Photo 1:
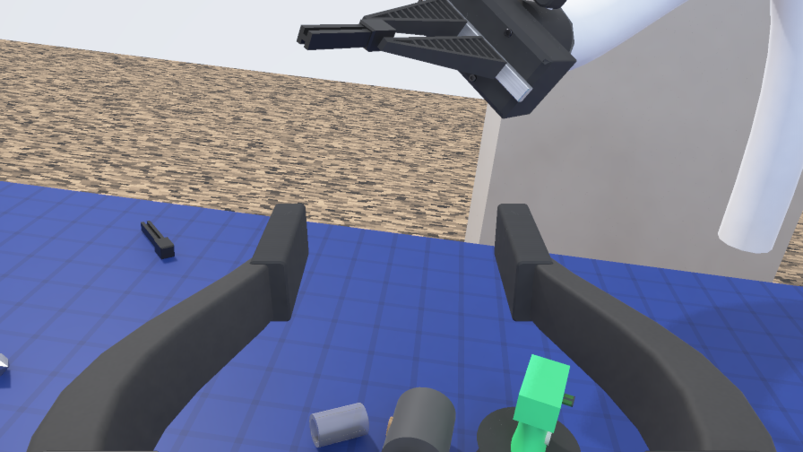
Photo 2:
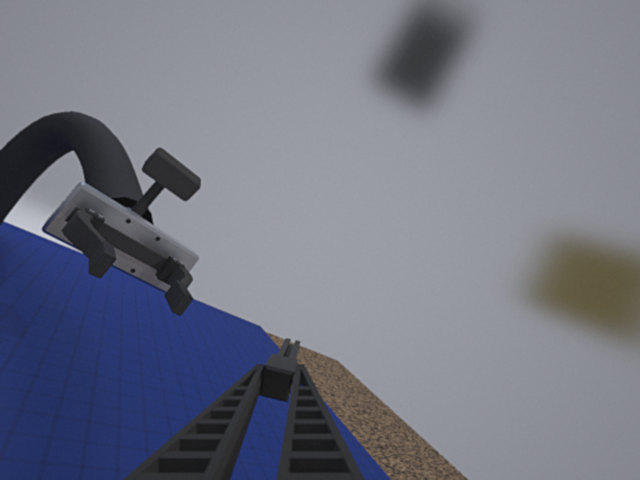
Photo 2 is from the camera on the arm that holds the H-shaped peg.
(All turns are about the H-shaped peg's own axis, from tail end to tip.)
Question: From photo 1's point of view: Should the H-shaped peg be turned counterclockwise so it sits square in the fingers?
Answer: no
